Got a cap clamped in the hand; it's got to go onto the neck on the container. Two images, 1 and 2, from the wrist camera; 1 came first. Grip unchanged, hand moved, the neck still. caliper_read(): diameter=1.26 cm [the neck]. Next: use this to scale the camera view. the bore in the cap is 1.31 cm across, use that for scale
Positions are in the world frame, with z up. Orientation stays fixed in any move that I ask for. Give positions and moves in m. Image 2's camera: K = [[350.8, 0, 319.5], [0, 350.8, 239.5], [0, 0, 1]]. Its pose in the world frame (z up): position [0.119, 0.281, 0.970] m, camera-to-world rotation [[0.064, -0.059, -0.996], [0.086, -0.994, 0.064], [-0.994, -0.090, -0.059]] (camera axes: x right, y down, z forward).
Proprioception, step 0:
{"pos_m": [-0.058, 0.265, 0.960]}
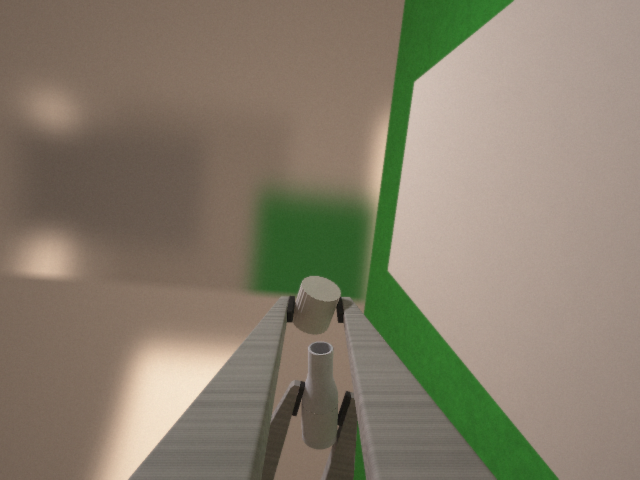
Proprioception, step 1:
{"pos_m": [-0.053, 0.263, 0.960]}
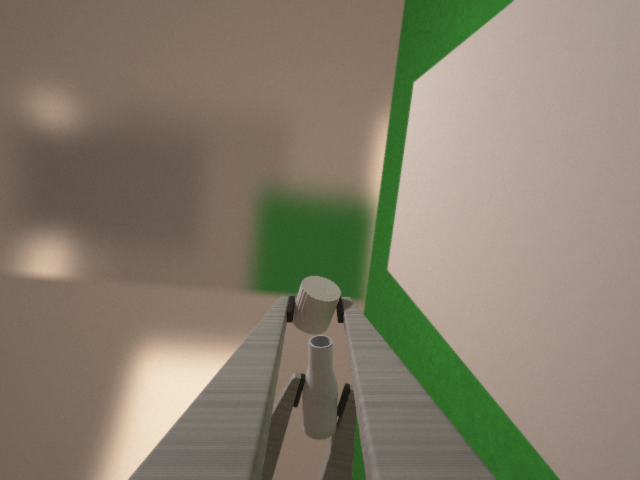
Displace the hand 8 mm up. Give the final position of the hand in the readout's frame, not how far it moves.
[-0.053, 0.263, 0.968]

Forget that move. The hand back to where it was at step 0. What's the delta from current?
[-0.005, 0.002, 0.000]
